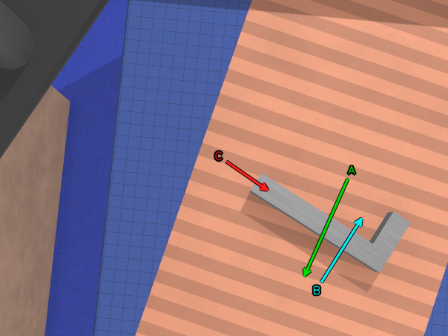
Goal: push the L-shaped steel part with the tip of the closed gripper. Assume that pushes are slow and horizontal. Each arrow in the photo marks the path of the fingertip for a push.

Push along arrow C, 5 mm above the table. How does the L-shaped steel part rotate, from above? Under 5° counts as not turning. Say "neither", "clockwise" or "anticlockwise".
neither
